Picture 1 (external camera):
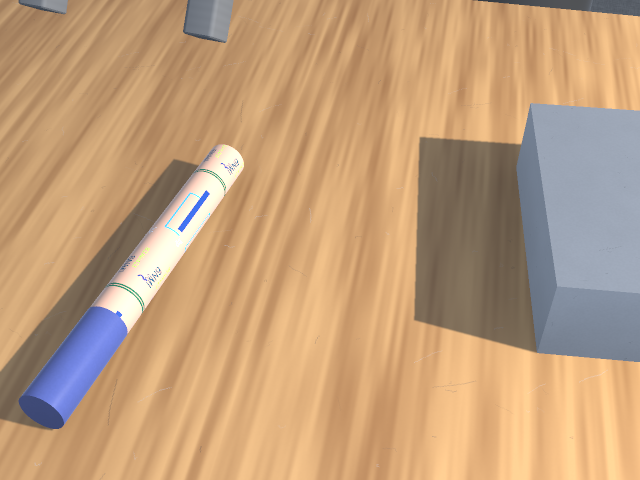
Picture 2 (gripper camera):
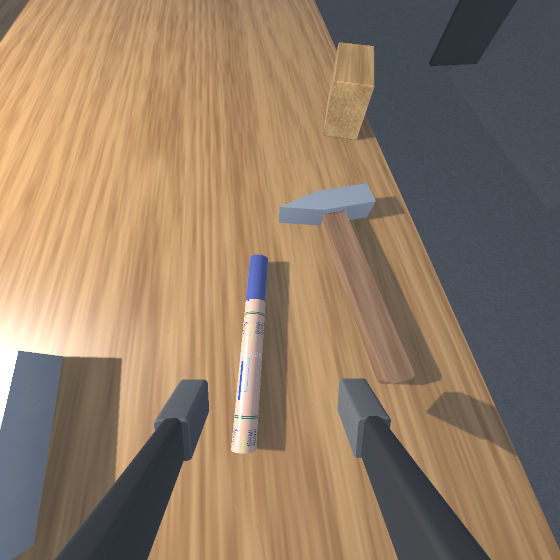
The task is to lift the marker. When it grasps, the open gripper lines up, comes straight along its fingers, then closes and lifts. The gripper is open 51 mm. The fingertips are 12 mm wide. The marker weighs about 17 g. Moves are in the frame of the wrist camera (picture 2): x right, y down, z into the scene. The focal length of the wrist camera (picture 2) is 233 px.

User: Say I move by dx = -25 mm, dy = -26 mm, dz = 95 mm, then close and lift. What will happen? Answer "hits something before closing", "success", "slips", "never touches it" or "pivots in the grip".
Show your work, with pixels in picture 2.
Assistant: Open fingertips: (213, 304) and (277, 304)
Their height above the table: 10 mm
Way in: clear.
The fingers overlap it by 11 mm from their tips.
Width at the pads: 15 mm
Once gripped, the pads press on it head-on.
Weight: about 17 g
Center of mass: (252, 338)
The pads can hold that.
Answer: success

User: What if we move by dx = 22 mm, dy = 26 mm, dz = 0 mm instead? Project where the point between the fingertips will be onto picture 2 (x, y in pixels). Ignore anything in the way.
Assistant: (328, 461)

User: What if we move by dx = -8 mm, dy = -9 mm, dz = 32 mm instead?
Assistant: (259, 348)
